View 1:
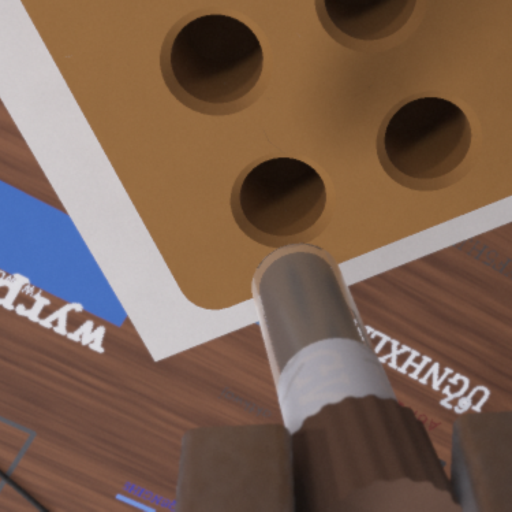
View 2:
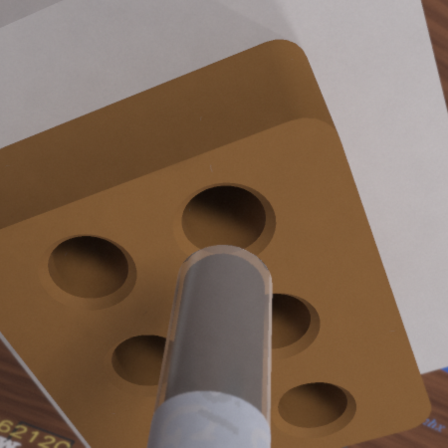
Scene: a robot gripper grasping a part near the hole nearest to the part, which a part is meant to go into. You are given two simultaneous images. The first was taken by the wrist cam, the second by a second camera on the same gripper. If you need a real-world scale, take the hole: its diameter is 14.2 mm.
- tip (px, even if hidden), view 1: x=295, y=280
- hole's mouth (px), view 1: x=283, y=201
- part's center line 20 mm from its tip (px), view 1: x=321, y=355
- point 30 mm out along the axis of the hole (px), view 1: x=288, y=294
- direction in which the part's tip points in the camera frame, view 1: [-0.20, -0.40, 0.90]
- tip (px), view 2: x=224, y=278
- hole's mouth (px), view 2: x=224, y=226
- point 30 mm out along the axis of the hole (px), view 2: x=240, y=359
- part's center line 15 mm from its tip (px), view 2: x=217, y=355
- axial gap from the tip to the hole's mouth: 19 mm
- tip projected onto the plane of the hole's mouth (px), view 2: x=216, y=204
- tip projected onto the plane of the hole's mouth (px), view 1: x=292, y=225
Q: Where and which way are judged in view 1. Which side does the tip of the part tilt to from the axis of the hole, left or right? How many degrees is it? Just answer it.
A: 7.6° left
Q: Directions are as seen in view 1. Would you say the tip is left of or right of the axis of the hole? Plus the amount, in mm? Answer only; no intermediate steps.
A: 1 mm right
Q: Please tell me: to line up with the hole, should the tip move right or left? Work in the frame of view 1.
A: left
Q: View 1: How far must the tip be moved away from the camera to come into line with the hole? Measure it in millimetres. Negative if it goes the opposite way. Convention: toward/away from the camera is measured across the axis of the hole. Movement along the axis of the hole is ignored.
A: -4
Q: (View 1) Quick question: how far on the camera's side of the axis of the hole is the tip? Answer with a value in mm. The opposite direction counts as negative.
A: -4
